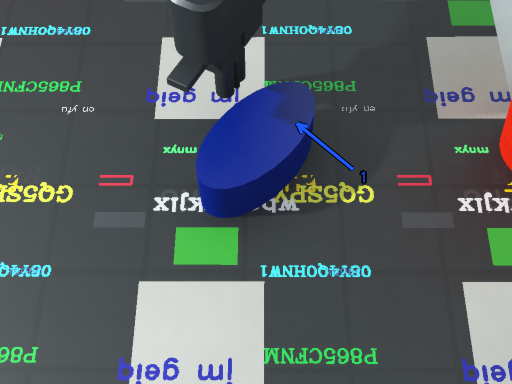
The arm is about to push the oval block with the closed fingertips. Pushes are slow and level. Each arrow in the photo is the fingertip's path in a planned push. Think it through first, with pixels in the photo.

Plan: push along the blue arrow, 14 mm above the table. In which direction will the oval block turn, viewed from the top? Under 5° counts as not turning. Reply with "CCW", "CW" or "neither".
Center of mass: (257, 149)
Path: (352, 168) to (297, 124)
Looking along the push, its line passes 33 mm right of the center of mass.
Pushing on the right turns it counterclockwise.
Answer: CCW
